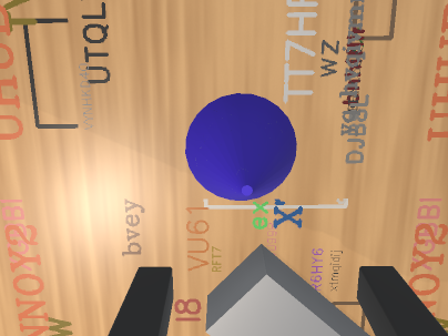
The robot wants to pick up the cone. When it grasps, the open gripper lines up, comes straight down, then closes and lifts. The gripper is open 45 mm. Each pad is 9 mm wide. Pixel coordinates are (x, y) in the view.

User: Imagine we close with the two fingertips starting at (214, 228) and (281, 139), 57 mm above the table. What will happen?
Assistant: It's held firmly, and lifts cleanly.
